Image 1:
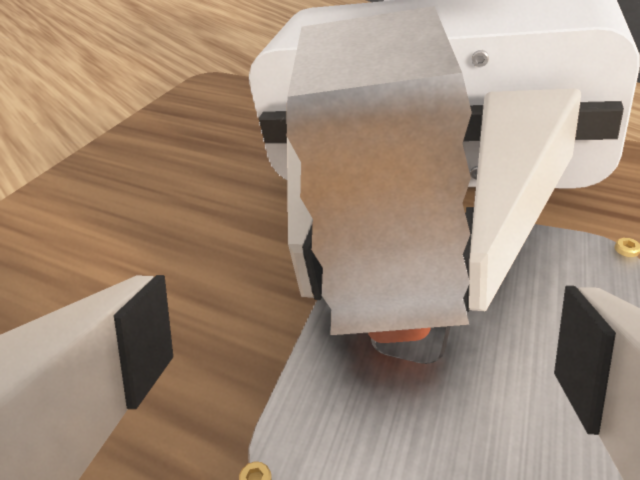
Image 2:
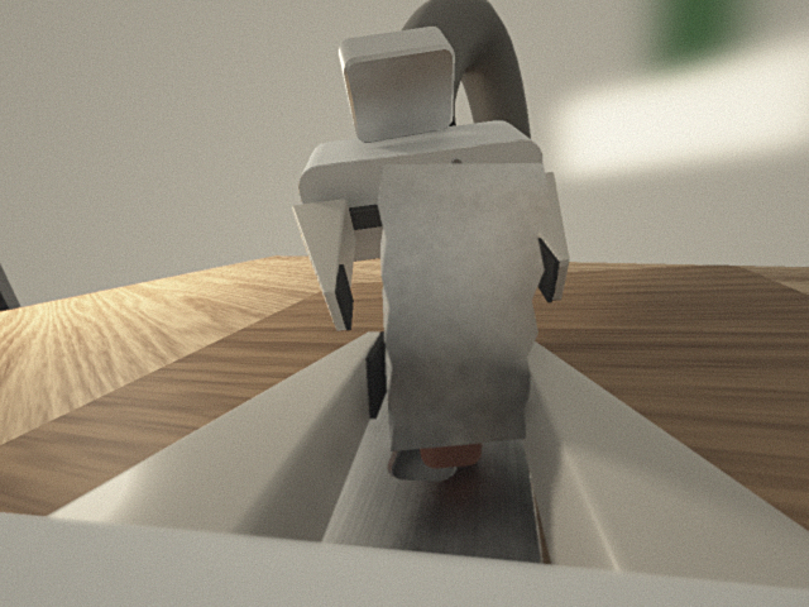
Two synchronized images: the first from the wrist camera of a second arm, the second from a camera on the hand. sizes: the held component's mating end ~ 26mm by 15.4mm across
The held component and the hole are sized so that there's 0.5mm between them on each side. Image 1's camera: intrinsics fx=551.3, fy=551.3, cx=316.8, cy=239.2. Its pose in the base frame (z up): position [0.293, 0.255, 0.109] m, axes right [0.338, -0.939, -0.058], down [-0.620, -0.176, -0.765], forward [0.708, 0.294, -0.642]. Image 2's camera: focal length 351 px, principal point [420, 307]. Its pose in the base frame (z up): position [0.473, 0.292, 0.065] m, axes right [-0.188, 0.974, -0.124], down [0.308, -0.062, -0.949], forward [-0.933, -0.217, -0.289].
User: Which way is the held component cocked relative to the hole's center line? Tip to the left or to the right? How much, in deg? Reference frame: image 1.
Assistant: right, 6°
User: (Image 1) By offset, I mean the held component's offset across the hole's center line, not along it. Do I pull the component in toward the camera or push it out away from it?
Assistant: Pull it in toward the camera, 0.9 mm.
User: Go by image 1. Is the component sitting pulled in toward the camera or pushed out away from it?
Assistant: Pushed out away from the camera, 0.9 mm.
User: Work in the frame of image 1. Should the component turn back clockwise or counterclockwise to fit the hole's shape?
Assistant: clockwise
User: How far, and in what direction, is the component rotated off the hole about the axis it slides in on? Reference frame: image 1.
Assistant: 17 degrees counterclockwise
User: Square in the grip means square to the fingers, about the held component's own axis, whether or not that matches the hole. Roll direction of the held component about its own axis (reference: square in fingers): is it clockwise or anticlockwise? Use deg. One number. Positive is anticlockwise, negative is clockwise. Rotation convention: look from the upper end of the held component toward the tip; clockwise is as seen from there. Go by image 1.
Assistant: 13
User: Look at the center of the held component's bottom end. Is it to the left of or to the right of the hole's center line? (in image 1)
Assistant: left
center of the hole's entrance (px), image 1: [415, 316]
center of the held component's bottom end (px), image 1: [396, 305]
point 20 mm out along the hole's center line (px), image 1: [420, 259]
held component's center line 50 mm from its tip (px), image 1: [378, 135]
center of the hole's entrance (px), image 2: [427, 441]
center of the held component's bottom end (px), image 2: [444, 434]
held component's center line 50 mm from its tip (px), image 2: [445, 255]
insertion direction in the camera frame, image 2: [0.12, 0.95, 0.29]
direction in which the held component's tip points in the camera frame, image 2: [0.02, 0.95, 0.30]
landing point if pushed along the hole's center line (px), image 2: [445, 441]
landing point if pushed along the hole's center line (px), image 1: [396, 311]
